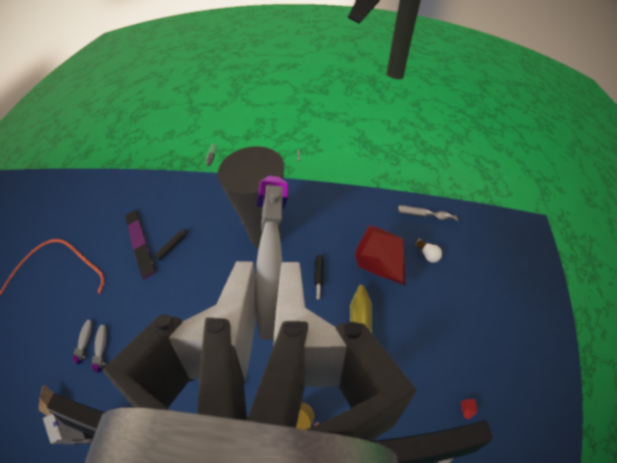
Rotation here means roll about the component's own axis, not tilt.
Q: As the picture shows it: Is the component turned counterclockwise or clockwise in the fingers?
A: clockwise
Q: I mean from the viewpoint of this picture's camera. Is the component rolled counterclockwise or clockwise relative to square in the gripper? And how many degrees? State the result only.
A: clockwise, 13°
